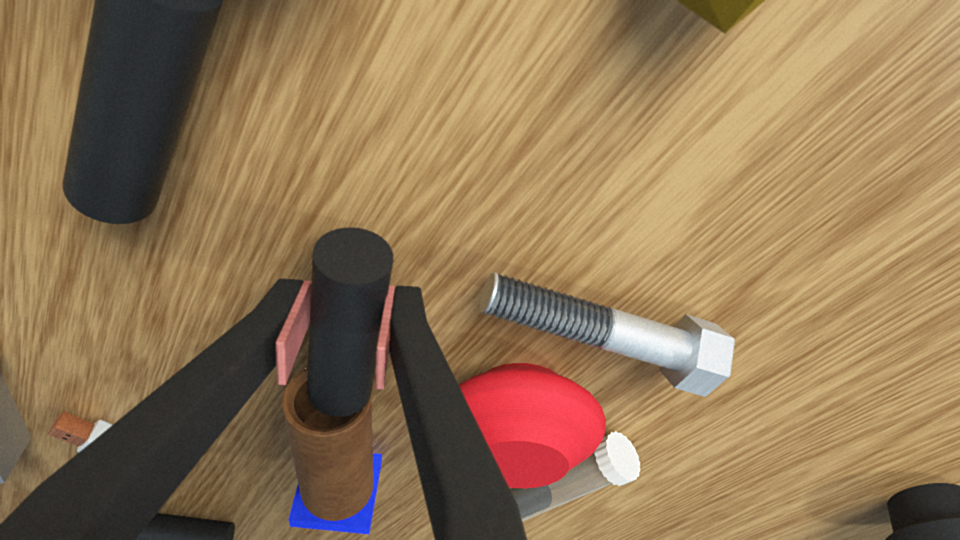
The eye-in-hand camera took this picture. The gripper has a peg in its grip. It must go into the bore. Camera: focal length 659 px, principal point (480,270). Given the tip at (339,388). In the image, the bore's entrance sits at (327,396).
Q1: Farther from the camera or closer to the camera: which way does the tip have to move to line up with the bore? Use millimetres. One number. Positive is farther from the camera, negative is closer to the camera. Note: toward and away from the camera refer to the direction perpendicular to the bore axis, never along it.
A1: -0.8
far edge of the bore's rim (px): (324,369)
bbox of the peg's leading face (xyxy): [306, 362, 371, 416]
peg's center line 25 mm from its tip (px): (344,339)
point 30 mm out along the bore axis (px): (320,338)
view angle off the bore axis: 33 degrees
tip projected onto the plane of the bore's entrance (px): (340,393)
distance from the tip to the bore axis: 4.1 mm
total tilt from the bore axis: 6 degrees
